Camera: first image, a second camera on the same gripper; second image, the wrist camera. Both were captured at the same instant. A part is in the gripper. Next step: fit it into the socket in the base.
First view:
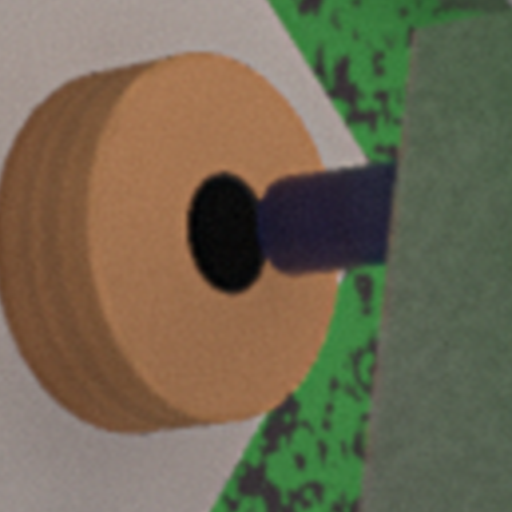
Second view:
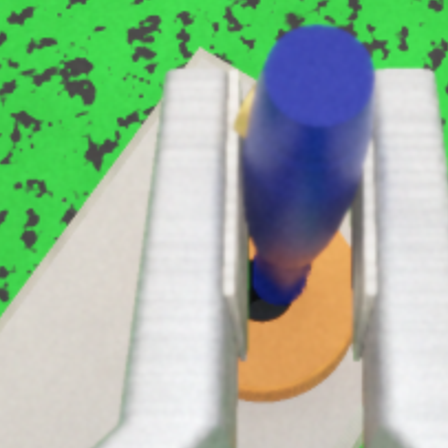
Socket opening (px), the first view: (228, 232)
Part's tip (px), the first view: (286, 227)
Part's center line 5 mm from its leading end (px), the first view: (364, 216)
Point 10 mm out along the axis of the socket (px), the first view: (380, 207)
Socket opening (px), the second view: (262, 289)
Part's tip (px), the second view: (279, 278)
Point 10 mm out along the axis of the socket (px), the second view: (259, 262)
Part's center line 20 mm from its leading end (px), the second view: (291, 216)
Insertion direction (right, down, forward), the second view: [0.00, 0.41, 0.91]
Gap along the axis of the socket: 2.4 mm
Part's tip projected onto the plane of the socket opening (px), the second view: (280, 284)
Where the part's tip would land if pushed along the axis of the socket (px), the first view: (251, 232)
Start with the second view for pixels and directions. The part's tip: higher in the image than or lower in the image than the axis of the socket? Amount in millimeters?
0.5 mm higher
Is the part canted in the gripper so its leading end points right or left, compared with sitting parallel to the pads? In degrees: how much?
4° left
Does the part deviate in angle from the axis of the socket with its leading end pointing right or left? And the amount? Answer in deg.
4° left
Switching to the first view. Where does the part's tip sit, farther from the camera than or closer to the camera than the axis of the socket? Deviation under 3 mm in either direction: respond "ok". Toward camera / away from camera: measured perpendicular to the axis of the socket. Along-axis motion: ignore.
ok
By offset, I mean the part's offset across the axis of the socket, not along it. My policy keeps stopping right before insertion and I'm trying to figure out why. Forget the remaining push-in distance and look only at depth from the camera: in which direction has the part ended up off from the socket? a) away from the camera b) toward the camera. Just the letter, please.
a
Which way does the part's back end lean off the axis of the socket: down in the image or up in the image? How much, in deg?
1° down
